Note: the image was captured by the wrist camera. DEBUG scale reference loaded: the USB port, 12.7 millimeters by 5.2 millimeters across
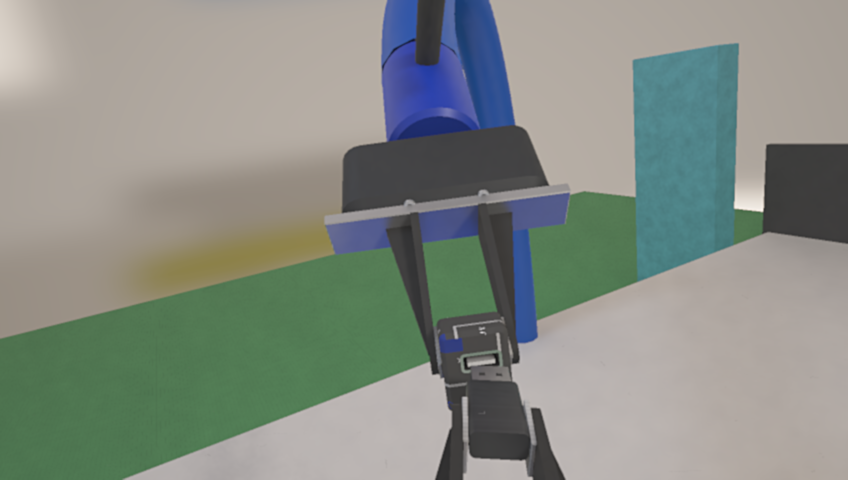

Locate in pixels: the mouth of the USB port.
x=481, y=361
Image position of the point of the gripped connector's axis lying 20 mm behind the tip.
x=493, y=406
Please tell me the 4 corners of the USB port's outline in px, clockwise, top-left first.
x=462, y=357, x=498, y=352, x=500, y=365, x=464, y=370
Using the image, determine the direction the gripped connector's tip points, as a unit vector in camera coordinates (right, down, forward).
[0.06, -0.22, 0.97]
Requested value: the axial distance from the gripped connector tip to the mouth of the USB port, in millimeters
12 mm
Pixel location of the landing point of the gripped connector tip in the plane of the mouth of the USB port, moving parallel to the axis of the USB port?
x=483, y=355
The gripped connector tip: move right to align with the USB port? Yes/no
No
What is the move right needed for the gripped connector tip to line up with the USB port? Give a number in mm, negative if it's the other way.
-1
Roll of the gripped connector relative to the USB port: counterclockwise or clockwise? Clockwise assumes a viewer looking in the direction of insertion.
Clockwise
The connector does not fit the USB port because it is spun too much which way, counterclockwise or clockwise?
clockwise
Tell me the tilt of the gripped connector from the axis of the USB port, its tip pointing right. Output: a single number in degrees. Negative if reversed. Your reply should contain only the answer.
5
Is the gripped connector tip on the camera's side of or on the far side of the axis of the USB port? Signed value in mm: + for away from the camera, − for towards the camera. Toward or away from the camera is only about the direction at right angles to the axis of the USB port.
-2
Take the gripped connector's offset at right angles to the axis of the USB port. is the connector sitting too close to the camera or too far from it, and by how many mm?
too close to the camera, 2 mm
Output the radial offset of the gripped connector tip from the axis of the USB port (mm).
2 mm
